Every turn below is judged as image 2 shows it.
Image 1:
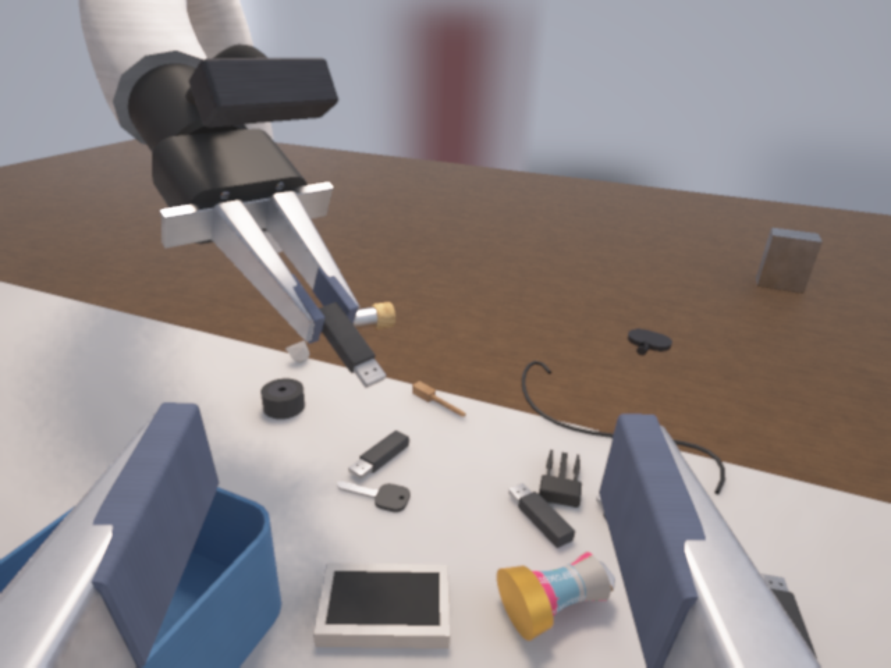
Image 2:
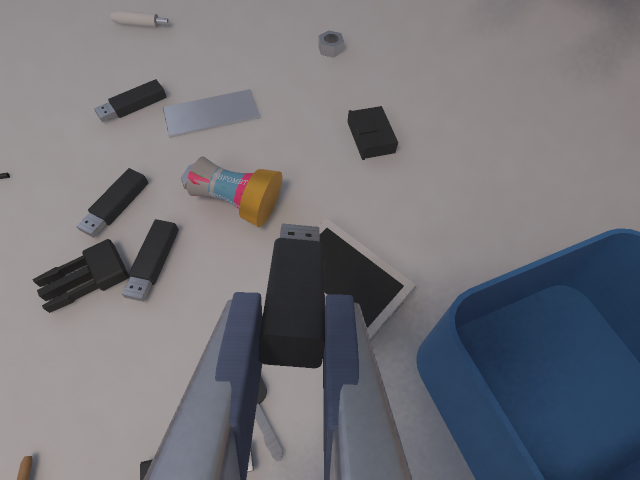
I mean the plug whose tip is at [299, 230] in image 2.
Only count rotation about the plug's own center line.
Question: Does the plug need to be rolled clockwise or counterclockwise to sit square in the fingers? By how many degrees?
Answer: Counterclockwise, 5°

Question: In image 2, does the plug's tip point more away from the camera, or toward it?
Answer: Away
